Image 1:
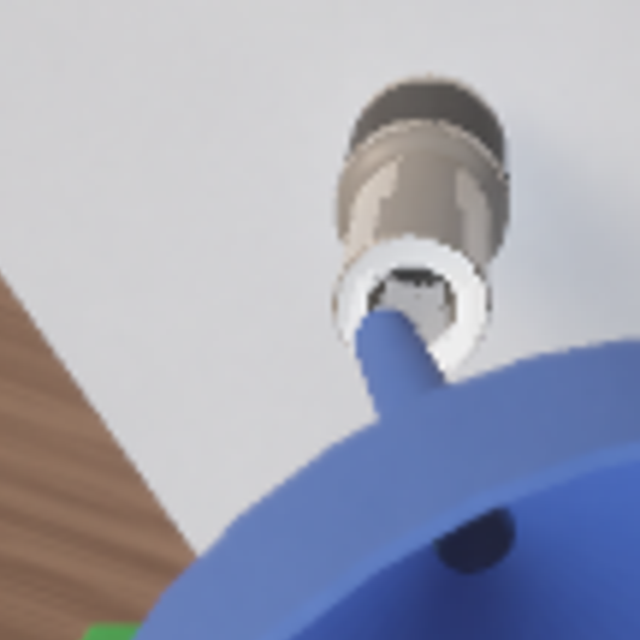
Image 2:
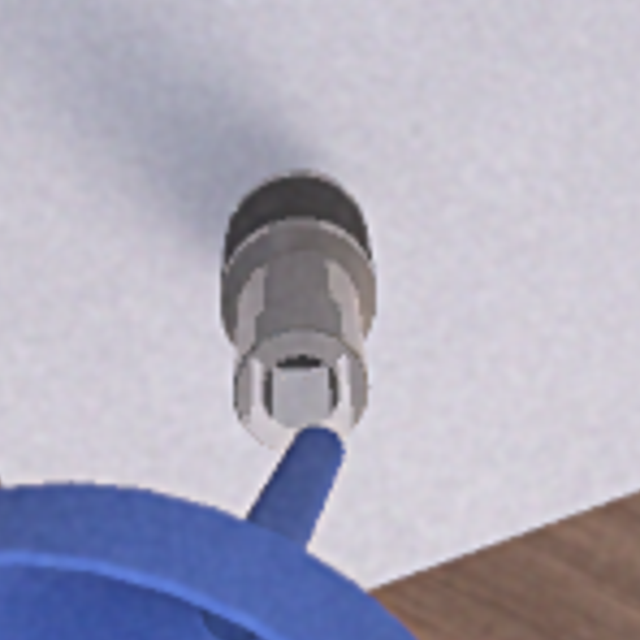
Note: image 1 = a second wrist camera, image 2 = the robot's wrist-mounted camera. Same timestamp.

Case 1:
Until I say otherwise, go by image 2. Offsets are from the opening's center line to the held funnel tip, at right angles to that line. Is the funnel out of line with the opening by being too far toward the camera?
No
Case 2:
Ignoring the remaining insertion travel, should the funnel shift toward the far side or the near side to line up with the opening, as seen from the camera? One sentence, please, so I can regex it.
It should shift toward the near side.
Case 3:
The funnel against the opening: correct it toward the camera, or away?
toward the camera
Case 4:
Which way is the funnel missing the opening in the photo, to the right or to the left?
It's missing it to the right.
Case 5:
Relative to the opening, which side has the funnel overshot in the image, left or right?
Right
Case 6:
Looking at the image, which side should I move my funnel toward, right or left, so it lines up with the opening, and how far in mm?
Left, 1.6 mm
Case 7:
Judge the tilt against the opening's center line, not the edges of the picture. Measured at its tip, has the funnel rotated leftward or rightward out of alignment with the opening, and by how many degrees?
Rightward, 13°
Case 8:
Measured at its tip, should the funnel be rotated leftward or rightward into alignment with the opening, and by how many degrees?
Leftward, 13°
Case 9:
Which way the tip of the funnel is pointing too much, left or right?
It points too much to the right.
